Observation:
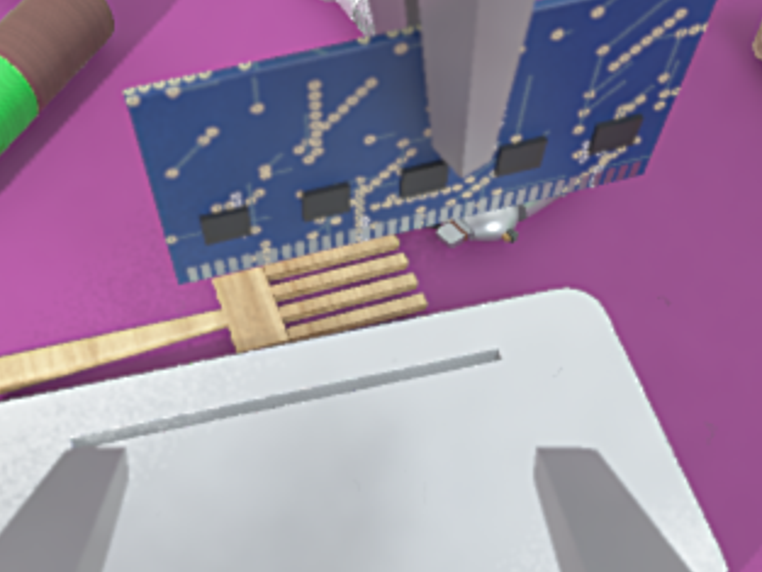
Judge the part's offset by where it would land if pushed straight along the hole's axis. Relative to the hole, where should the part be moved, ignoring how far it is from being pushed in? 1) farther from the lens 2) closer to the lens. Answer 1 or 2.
2
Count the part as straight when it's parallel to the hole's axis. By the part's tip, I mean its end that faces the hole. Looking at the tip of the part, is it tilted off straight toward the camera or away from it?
Away
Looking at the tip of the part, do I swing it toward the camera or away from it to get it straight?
Toward
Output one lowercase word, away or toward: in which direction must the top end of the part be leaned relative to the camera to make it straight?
away
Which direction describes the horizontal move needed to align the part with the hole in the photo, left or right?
Left
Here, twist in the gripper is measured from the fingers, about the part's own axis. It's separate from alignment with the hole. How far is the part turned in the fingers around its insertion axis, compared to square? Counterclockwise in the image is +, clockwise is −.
-18°
